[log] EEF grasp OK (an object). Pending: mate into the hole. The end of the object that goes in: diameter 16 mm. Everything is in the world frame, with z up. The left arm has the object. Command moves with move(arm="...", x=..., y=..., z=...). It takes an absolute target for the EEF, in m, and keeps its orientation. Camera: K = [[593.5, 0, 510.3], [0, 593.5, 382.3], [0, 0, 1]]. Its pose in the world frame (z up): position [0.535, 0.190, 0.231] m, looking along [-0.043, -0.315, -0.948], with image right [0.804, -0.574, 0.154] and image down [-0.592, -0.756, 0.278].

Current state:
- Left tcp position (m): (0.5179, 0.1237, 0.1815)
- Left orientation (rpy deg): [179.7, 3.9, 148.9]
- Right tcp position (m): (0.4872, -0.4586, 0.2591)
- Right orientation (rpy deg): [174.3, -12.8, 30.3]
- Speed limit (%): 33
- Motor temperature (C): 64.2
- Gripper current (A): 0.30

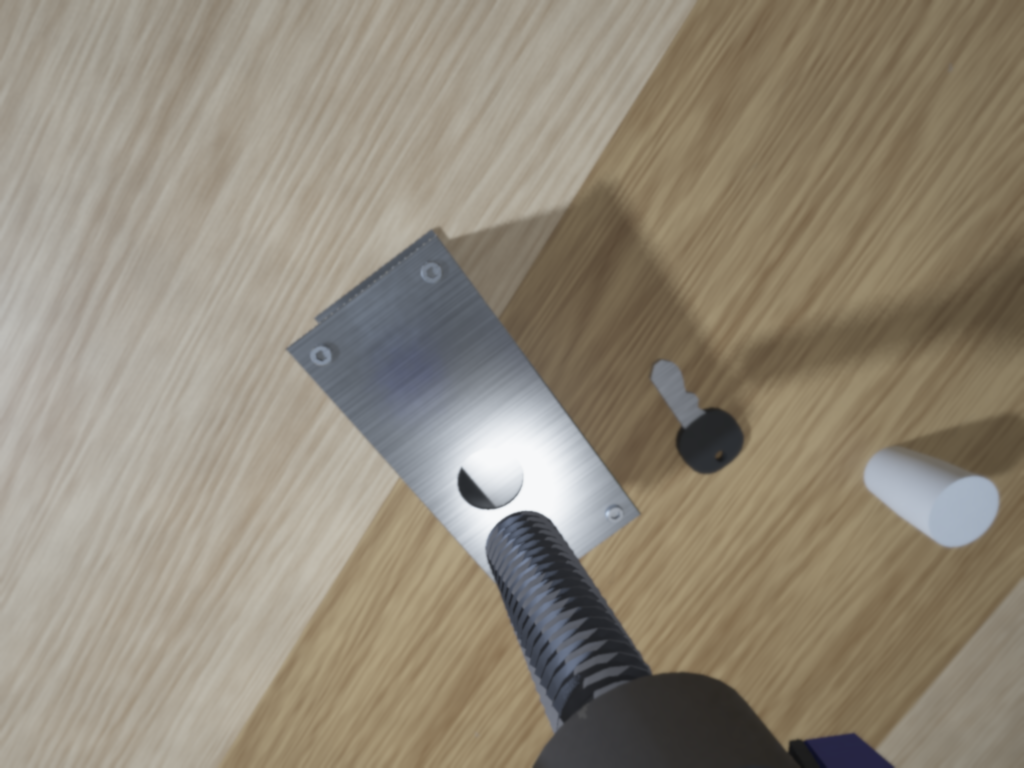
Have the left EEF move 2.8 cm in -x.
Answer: move(arm="left", x=0.4899, y=0.1237, z=0.1815)
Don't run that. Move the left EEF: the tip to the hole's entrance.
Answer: move(arm="left", x=0.5169, y=0.1281, z=0.1577)
